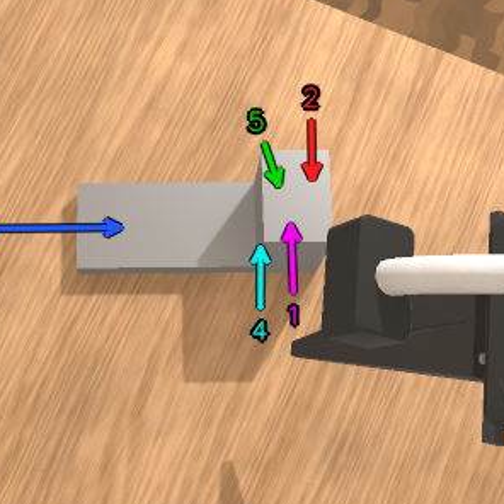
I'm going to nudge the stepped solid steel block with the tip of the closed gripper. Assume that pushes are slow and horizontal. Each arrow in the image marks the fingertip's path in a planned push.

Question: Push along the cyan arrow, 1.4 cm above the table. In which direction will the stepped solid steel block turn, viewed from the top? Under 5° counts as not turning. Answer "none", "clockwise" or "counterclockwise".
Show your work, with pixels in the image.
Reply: The push goes from (260, 307) to (260, 247).
In the image, it goes mostly up.
The center of mass is at (241, 219).
The push's line passes right of the center of mass.
Pushing up, right of the center of mass, turns it counterclockwise.
Answer: counterclockwise
